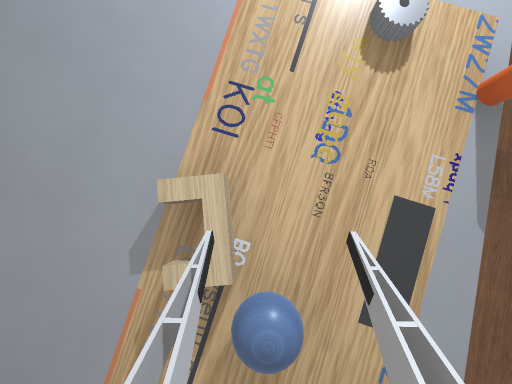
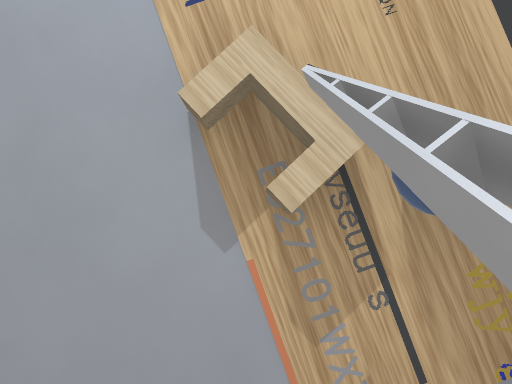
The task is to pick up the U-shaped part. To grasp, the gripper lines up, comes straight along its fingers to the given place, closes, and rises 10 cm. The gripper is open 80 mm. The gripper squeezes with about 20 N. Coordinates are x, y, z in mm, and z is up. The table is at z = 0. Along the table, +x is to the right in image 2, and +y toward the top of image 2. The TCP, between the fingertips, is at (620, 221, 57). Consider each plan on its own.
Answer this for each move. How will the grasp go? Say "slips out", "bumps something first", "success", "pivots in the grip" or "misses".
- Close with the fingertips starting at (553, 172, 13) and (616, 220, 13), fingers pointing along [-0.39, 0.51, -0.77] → success
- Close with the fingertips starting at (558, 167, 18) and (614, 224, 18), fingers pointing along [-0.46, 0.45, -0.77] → success
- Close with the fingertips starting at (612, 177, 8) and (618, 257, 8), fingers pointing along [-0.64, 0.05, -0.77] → bumps something first
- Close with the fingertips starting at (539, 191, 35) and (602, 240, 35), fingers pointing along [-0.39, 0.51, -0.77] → misses
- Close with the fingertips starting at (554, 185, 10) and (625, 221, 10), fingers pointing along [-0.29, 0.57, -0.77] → success
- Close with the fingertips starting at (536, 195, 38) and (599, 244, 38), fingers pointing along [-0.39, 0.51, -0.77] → misses
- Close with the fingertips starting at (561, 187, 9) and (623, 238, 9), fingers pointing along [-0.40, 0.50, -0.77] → success
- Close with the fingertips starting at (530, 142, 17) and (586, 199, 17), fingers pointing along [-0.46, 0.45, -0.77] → bumps something first
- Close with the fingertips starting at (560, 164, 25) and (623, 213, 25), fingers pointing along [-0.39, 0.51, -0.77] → success
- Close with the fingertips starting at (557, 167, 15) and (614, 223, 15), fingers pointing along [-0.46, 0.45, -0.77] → success
